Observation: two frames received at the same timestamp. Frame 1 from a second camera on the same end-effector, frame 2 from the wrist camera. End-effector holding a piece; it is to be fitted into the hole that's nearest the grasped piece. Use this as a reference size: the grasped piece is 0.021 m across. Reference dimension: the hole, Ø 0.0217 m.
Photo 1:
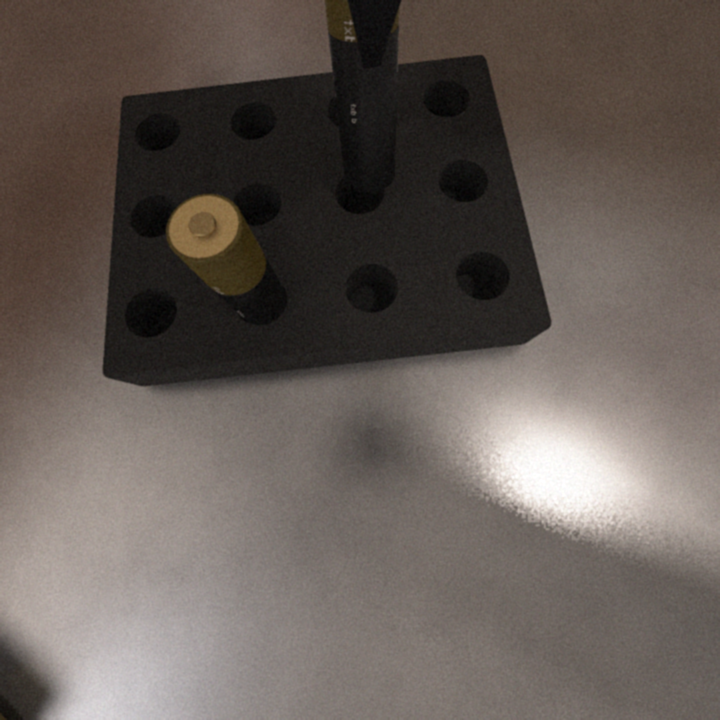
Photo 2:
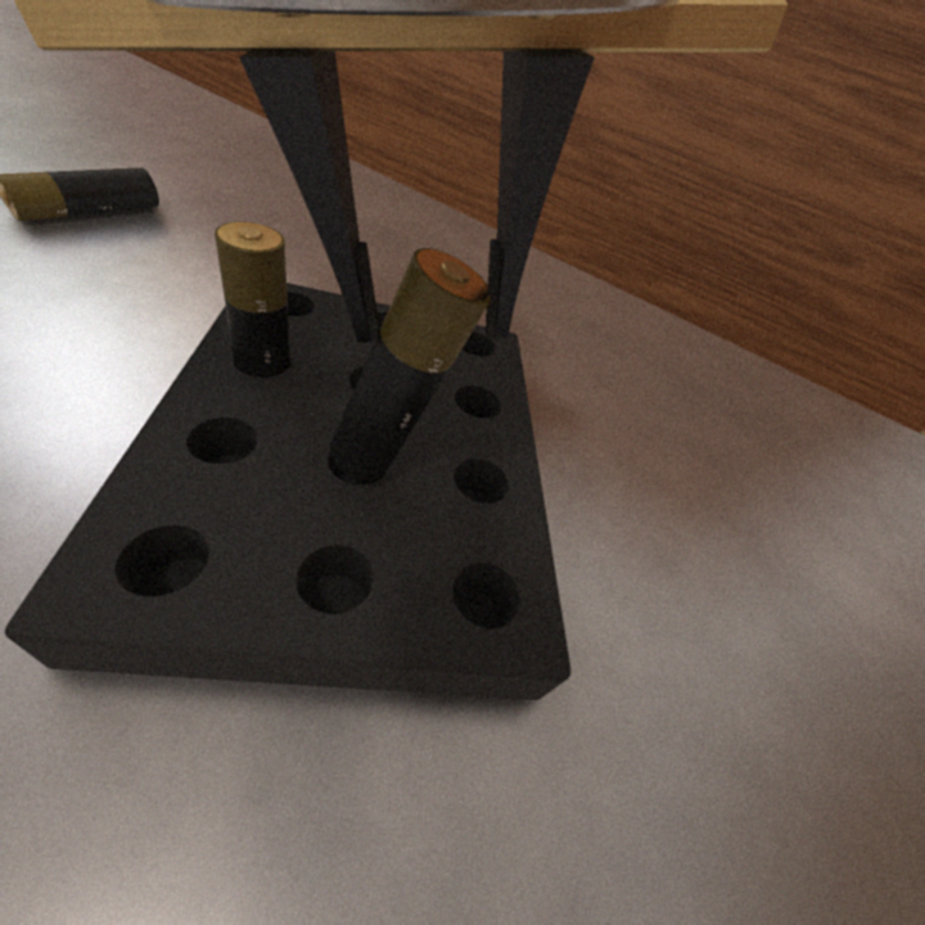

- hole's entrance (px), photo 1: [359, 192]
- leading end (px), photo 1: [369, 176]
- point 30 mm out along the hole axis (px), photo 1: [357, 133]
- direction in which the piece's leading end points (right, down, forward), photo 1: [0.06, 0.45, 0.89]
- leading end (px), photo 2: [360, 455]
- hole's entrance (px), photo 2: [359, 461]
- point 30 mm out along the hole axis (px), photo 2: [366, 397]
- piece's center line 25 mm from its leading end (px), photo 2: [386, 404]
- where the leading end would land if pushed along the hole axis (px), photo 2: [358, 470]
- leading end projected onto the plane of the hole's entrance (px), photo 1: [369, 190]
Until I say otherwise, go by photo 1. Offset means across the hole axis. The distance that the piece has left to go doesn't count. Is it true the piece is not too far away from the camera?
No
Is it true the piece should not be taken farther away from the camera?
Yes
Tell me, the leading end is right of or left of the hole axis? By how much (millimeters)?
4.3 mm right
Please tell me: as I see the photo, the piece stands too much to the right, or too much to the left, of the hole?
Too much to the right
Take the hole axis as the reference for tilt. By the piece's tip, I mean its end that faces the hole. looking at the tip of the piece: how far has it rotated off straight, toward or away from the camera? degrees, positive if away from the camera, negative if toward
-13.6°
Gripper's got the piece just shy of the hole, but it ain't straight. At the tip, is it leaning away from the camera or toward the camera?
Toward
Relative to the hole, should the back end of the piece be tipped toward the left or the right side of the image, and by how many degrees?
Toward the right side, 1.6 degrees
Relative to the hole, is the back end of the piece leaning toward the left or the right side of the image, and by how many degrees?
Toward the left side, 1.6 degrees
